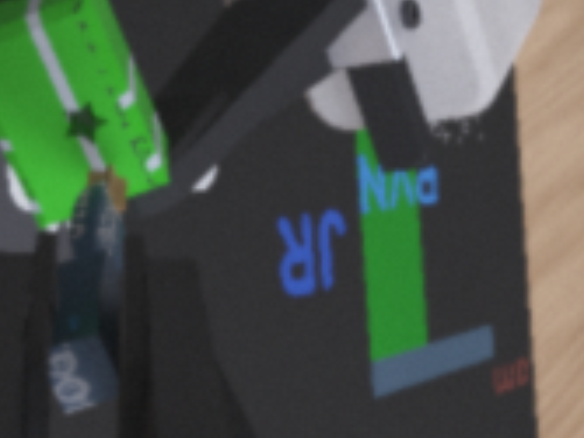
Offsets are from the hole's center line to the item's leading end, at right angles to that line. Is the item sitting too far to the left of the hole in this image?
No
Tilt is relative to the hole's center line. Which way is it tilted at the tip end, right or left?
right
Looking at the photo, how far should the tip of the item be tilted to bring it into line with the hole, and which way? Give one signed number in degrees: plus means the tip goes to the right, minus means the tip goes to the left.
-3°
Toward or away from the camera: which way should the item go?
Toward the camera
